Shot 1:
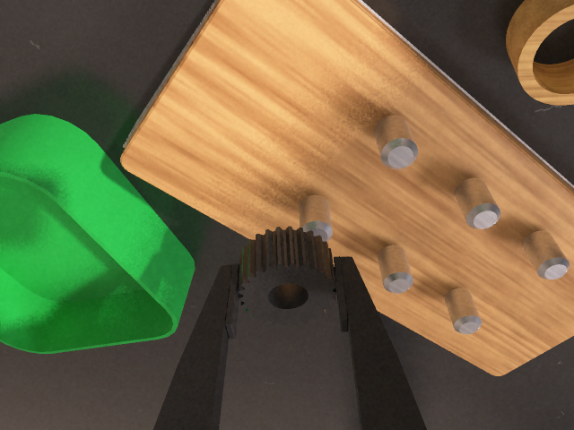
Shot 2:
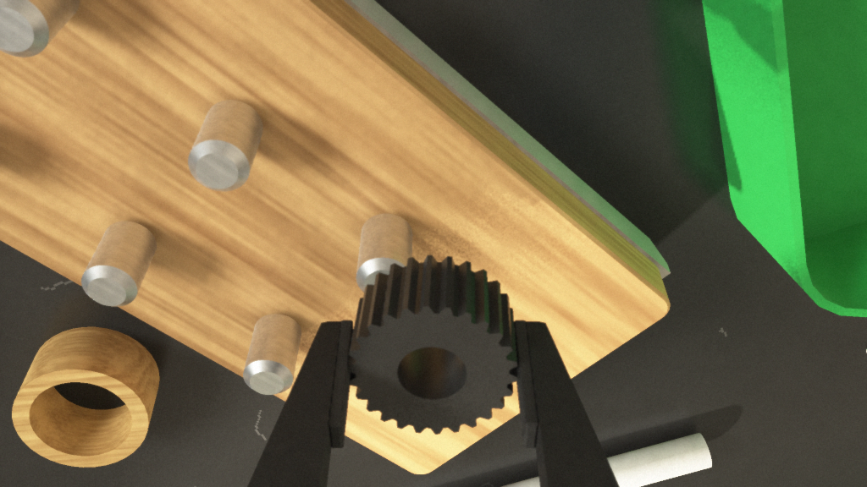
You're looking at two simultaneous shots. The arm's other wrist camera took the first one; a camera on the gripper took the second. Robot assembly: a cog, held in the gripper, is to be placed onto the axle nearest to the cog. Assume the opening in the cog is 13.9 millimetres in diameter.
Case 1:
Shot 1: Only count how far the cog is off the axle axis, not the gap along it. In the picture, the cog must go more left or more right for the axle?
More right
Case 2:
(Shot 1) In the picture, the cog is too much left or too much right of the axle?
Too much left
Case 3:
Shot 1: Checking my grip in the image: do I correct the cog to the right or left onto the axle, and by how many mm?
Right, 11.8 mm
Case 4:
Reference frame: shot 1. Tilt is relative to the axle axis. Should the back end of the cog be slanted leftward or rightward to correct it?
It should be slanted leftward.
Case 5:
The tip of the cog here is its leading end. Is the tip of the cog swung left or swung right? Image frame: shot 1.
It's swung left.
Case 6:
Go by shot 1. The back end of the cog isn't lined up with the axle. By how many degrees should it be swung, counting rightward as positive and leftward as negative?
-2°
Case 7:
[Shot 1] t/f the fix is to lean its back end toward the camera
true
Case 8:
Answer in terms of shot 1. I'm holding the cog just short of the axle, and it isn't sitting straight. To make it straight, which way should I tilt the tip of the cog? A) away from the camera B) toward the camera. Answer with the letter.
A
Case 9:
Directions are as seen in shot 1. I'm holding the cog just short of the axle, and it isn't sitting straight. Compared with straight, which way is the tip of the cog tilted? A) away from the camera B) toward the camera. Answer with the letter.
B
